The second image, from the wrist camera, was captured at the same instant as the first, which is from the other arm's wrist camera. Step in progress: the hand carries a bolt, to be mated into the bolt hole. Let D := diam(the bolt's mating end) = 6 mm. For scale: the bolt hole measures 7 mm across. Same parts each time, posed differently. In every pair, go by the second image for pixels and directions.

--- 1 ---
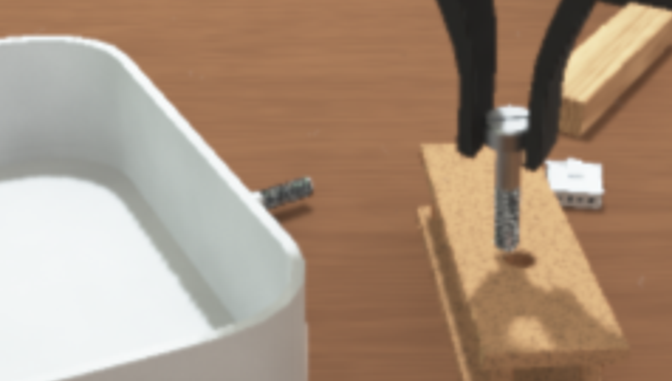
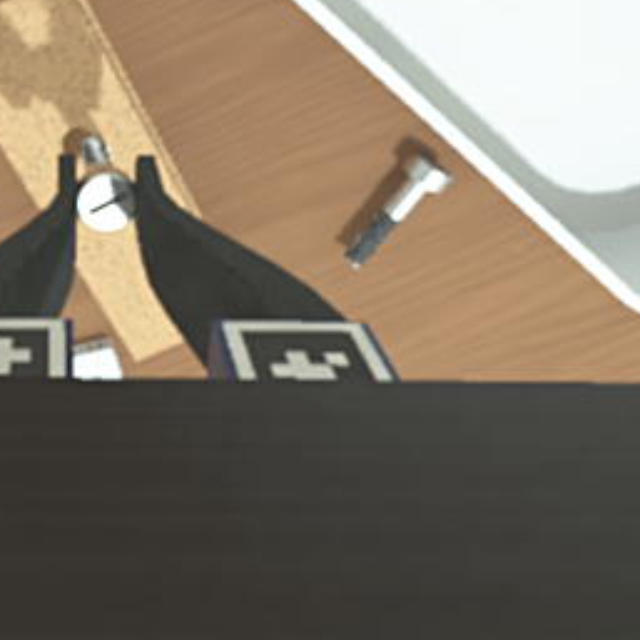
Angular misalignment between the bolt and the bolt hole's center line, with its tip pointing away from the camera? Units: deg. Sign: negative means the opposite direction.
6.6
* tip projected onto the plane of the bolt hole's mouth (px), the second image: (93, 144)

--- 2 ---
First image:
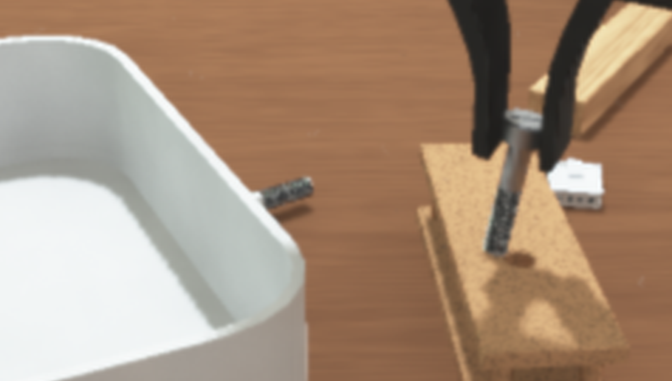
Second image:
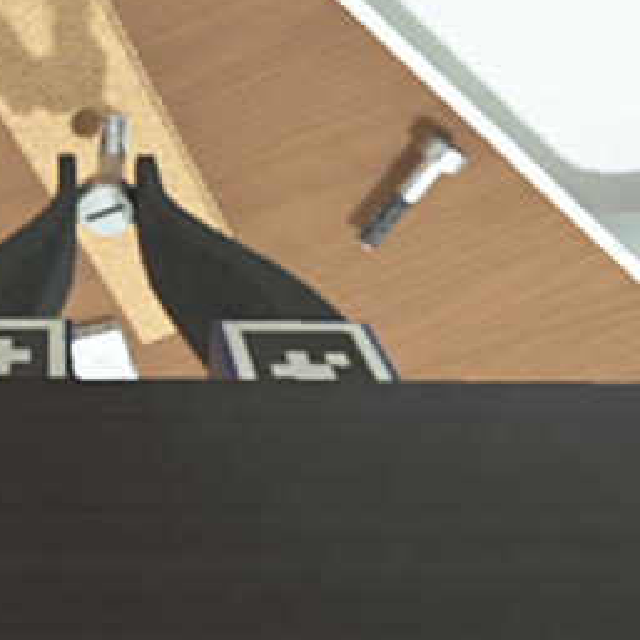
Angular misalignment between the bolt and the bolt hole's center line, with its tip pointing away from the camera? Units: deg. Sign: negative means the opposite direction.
-4.7
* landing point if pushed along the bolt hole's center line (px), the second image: (115, 123)

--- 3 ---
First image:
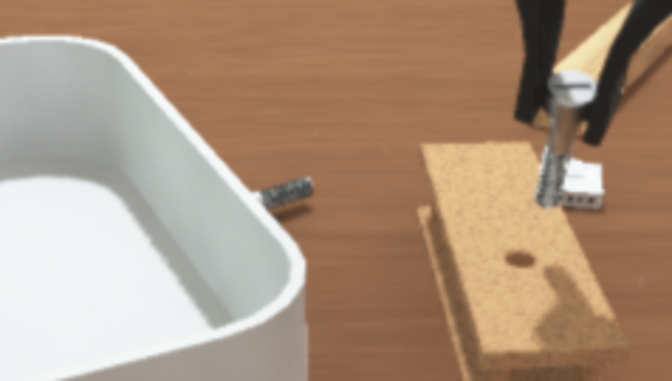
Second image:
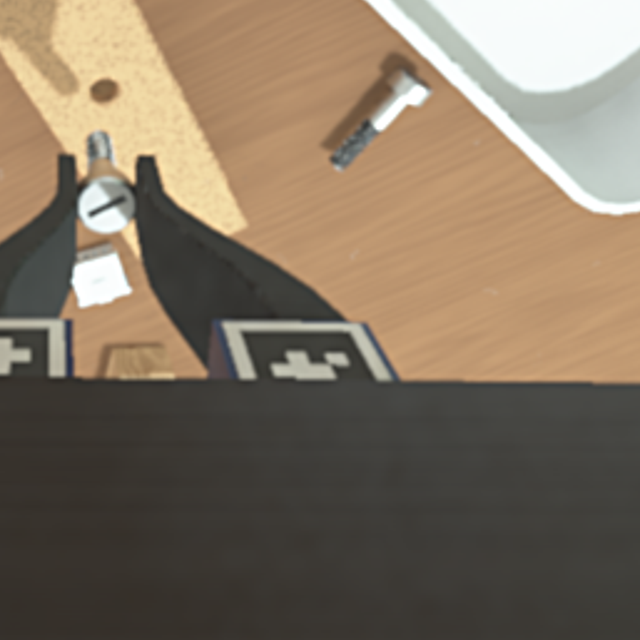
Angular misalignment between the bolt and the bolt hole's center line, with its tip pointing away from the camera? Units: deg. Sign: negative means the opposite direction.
17.0
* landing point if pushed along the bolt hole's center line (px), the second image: (88, 105)

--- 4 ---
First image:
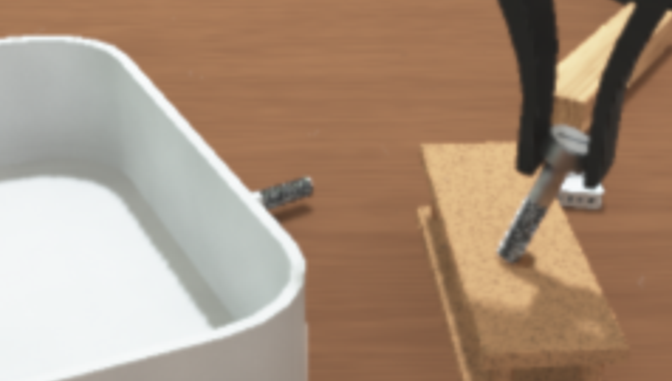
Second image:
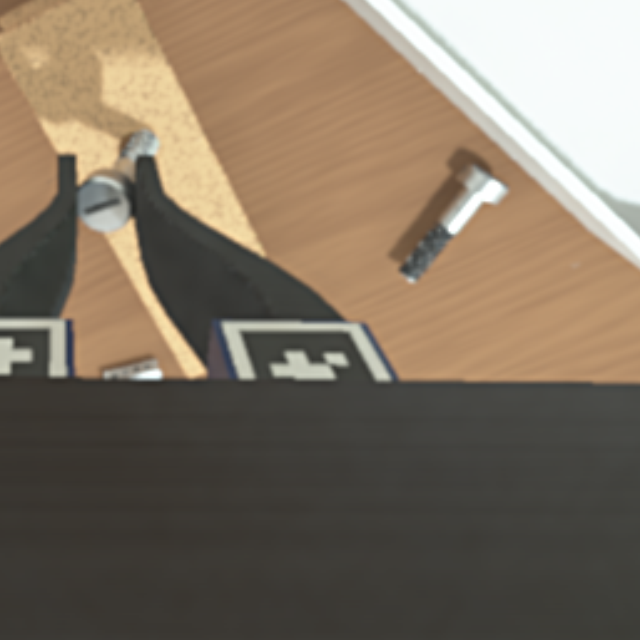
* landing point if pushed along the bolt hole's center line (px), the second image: (145, 139)

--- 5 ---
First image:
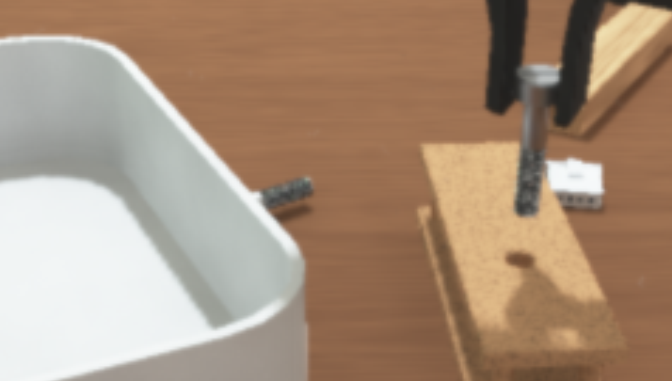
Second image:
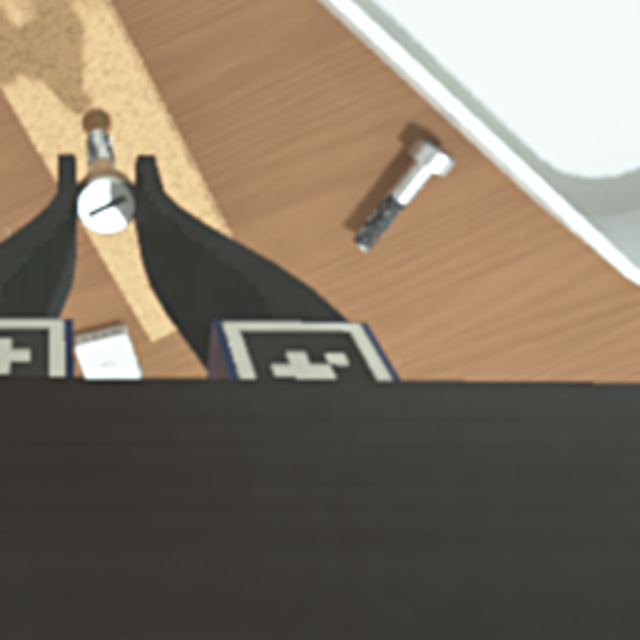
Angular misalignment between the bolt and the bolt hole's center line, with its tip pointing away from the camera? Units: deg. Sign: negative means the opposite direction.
0.0
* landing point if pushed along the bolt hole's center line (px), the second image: (96, 122)
